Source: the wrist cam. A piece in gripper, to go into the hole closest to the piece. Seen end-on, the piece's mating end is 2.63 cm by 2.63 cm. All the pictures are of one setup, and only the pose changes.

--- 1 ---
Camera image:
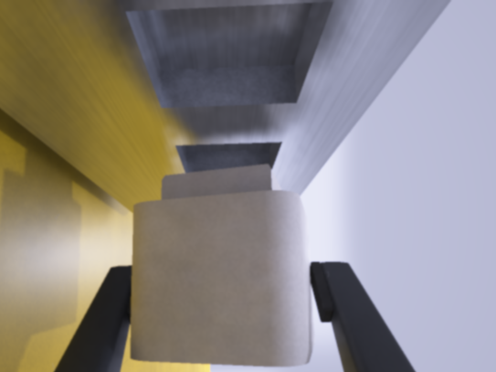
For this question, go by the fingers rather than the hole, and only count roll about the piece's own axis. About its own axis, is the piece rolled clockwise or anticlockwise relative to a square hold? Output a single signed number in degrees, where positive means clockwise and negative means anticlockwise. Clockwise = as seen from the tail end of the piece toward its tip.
-15
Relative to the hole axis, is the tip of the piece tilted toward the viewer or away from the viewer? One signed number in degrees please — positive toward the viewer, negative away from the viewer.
0
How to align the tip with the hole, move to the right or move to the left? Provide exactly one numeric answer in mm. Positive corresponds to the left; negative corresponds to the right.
-0.2
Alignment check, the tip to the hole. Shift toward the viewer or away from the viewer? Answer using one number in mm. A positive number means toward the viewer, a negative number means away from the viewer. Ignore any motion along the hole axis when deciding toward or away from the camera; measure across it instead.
-5.8
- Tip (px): [228, 183]

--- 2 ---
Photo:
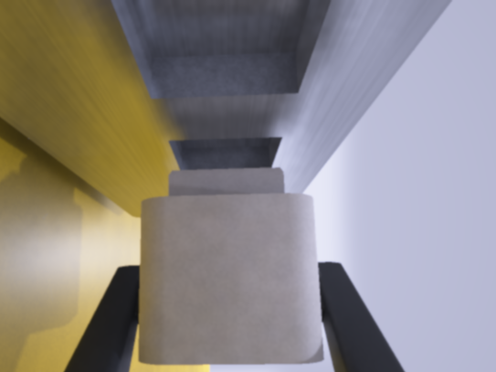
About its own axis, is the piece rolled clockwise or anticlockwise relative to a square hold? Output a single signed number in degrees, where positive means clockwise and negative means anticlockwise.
0
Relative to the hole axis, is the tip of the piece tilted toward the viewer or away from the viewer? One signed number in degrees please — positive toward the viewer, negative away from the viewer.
0
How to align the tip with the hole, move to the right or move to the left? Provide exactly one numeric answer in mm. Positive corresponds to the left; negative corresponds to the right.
0.0
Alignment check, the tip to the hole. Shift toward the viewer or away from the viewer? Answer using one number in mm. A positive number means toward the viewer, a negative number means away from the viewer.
0.0
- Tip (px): [226, 183]

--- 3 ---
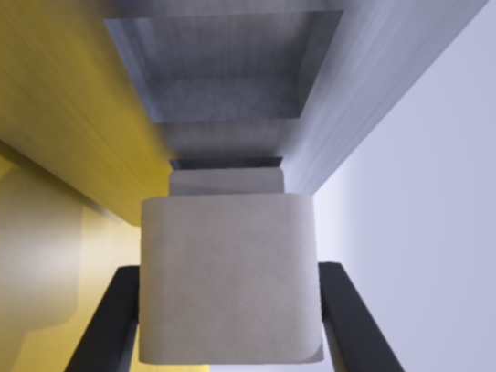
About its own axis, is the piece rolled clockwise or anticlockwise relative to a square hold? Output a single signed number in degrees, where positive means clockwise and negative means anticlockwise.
0
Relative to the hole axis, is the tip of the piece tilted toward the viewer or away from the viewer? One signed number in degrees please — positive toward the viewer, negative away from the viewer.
0
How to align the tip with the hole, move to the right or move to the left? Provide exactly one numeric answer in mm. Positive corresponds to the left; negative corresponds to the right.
0.0
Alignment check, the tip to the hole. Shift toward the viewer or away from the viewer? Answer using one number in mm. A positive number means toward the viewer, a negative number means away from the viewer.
-0.1
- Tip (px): [226, 183]
